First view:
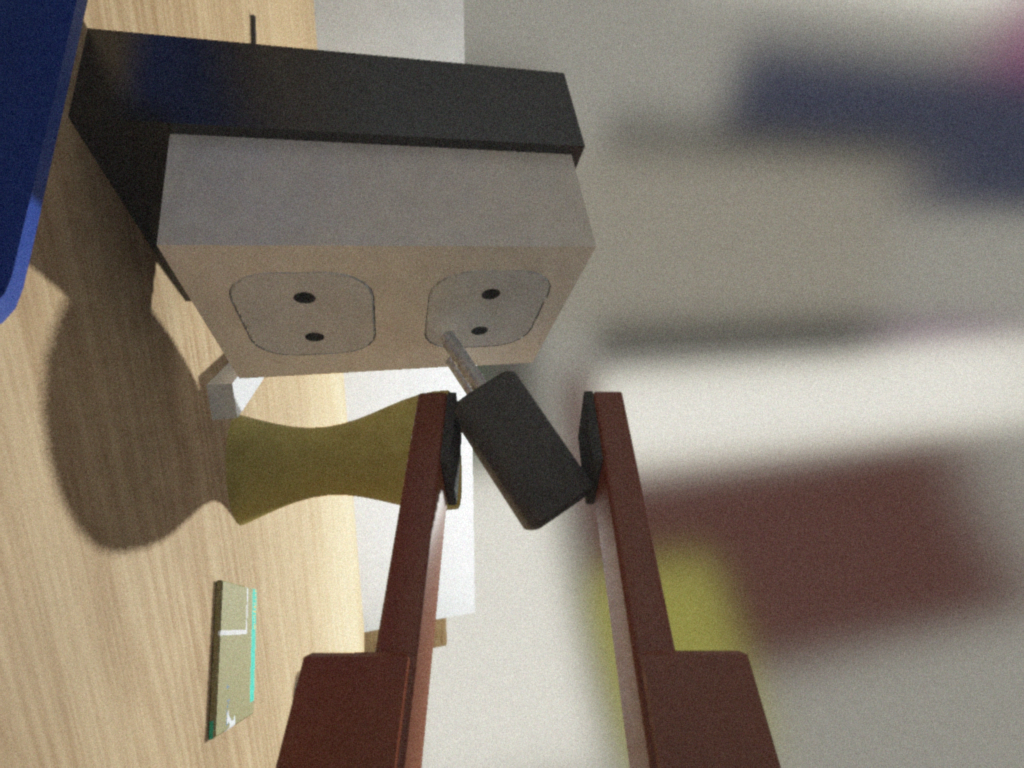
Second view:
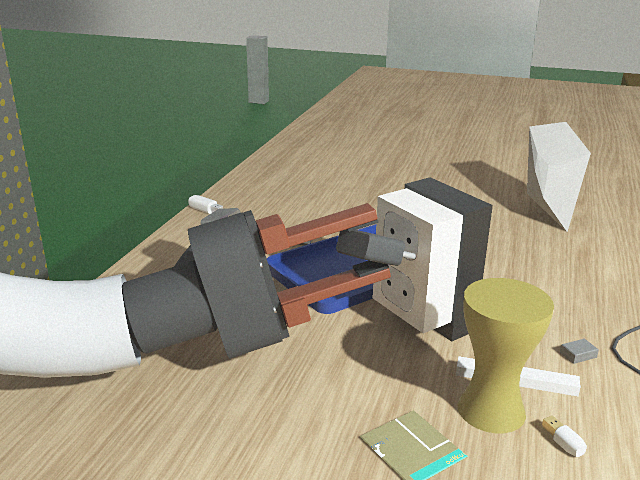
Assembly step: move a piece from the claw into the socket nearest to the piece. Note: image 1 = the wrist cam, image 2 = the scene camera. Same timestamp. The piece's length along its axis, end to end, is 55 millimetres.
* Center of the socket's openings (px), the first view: (484, 313)
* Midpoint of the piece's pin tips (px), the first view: (448, 347)
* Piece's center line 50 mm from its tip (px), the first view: (548, 497)
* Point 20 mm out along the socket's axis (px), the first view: (495, 379)
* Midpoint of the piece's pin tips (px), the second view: (404, 254)
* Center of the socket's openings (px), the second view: (400, 235)
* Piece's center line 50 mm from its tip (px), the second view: (357, 243)
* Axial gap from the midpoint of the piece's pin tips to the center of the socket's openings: 4.5 mm
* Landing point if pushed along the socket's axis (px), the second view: (408, 252)
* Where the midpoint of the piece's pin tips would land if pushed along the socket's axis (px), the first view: (446, 333)
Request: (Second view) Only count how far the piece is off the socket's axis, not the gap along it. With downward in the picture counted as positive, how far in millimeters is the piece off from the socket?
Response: +13.7 mm
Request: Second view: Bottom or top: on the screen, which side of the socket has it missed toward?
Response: bottom
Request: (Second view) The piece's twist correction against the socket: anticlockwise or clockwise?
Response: The twist correction is clockwise.
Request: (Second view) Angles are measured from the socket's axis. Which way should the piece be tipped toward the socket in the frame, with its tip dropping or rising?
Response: rising
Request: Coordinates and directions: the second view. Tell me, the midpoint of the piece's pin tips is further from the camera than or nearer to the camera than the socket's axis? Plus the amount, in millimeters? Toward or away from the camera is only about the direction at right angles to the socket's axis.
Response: Nearer, 3.2 mm
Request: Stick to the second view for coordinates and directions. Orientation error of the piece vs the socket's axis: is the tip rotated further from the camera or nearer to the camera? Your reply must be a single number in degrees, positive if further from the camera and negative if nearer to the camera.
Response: 16
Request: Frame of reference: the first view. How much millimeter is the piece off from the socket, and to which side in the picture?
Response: 11.4 mm to the left
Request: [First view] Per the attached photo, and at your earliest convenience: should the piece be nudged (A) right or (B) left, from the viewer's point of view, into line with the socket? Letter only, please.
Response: A
